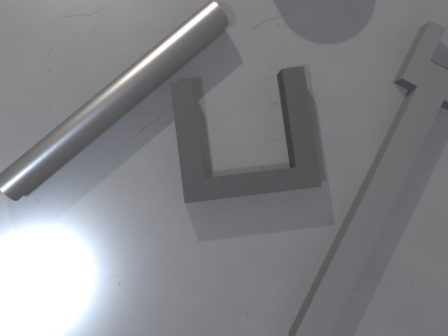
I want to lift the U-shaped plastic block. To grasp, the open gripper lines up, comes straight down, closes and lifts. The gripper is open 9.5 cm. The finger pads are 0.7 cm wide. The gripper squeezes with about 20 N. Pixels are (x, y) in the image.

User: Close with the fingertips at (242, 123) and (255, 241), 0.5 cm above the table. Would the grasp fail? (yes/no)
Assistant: no
